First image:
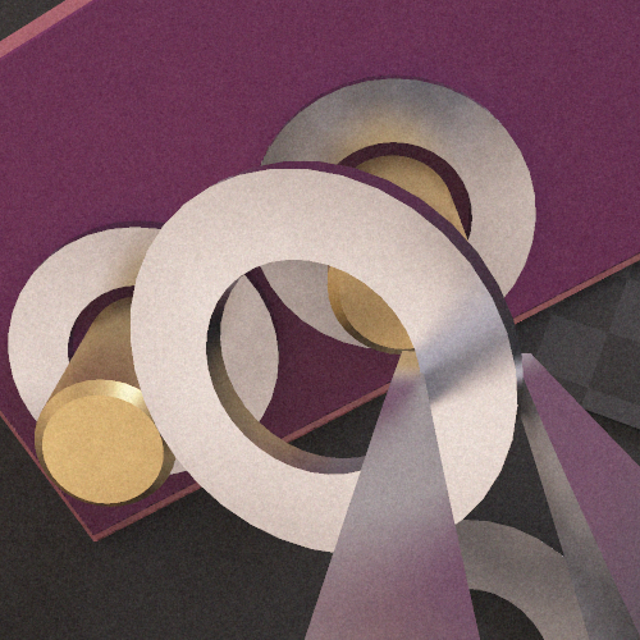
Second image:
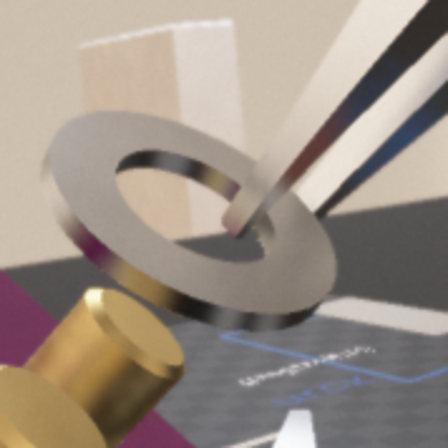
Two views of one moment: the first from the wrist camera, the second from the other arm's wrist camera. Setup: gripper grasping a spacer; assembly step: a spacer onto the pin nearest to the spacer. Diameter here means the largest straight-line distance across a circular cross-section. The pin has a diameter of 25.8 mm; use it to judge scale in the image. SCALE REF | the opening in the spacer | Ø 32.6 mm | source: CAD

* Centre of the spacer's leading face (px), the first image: (321, 356)
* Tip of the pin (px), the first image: (403, 289)
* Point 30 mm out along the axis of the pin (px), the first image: (417, 371)
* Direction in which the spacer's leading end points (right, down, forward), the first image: [0.38, -0.25, 0.89]
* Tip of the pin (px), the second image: (142, 326)
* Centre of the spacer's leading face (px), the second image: (186, 222)
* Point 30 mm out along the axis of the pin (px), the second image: (240, 218)
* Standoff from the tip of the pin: 24.8 mm
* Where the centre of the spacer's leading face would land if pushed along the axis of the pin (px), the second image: (103, 317)
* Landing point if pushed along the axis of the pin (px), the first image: (323, 290)
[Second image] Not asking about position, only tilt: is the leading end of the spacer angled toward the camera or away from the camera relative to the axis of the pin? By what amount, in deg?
Away, 17°
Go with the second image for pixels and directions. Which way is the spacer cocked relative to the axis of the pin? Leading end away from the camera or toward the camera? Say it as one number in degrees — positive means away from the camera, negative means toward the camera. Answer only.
17
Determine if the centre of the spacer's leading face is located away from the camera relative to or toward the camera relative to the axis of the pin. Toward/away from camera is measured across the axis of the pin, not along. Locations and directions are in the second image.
Toward
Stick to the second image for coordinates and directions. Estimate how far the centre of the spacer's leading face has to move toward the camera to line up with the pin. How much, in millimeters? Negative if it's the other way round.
-11.5
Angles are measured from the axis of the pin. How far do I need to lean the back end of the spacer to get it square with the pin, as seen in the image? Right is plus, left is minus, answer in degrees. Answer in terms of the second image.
11°
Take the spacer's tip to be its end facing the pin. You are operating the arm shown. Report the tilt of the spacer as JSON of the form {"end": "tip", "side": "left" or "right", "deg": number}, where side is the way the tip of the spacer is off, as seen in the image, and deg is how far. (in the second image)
{"end": "tip", "side": "right", "deg": 11}
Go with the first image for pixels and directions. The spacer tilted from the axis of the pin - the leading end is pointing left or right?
Right
